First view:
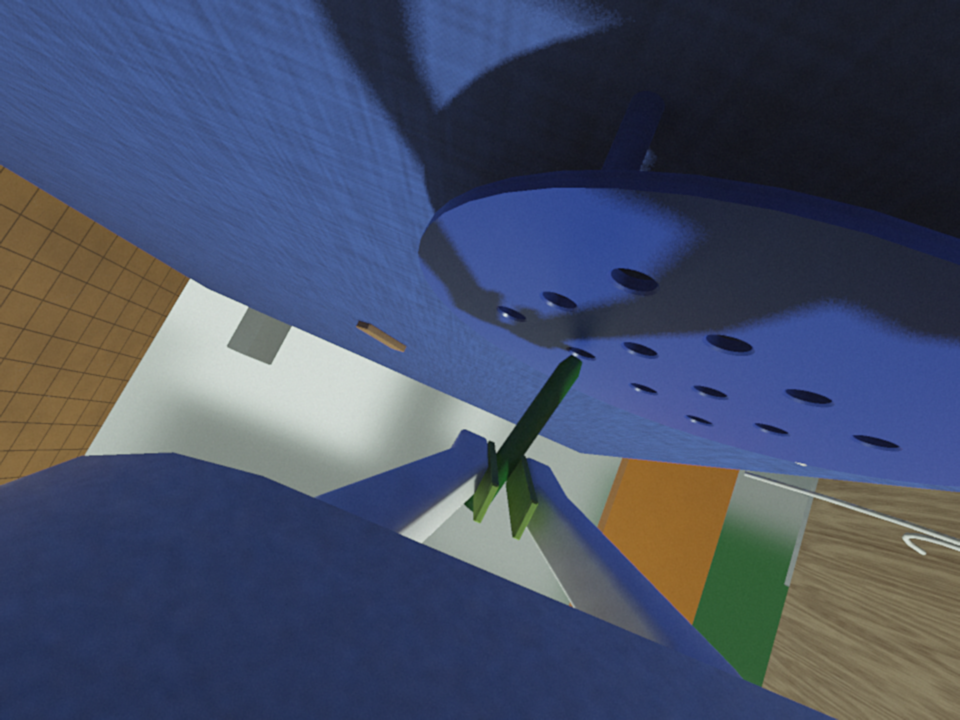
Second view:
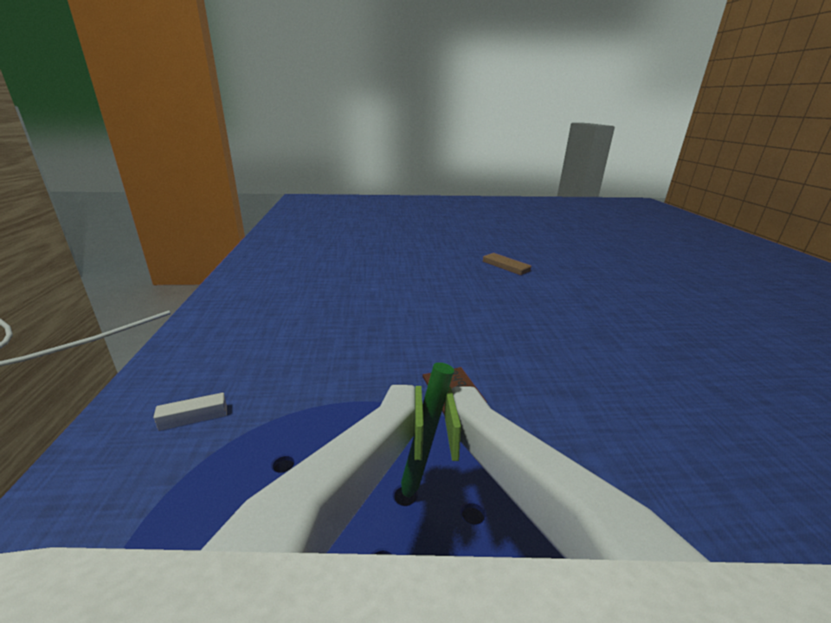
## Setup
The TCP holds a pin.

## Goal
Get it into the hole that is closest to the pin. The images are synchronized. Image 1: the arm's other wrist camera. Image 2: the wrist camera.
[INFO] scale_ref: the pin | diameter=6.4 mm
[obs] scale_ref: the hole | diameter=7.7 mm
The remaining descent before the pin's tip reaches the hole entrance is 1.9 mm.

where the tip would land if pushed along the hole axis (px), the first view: (579, 352)
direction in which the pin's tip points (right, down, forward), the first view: [0.58, -0.81, 0.08]

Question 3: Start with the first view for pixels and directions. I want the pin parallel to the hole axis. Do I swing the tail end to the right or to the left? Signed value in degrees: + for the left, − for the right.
-13

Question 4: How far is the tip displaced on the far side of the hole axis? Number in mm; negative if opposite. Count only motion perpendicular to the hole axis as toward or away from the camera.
-1

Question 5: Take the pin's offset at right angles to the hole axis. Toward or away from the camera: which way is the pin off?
Toward the camera

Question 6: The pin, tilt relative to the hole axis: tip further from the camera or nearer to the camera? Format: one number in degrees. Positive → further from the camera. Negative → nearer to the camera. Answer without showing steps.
-4

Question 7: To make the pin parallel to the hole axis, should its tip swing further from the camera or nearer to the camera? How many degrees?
further, 4°
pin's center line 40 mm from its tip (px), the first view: (491, 481)
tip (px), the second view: (407, 492)
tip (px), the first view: (576, 358)

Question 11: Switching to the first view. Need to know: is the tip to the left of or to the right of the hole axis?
left
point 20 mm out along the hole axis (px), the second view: (406, 452)
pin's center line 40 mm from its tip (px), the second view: (436, 392)
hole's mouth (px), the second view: (405, 494)
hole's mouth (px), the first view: (581, 353)
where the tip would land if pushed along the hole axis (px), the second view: (407, 496)
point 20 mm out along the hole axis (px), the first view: (554, 421)
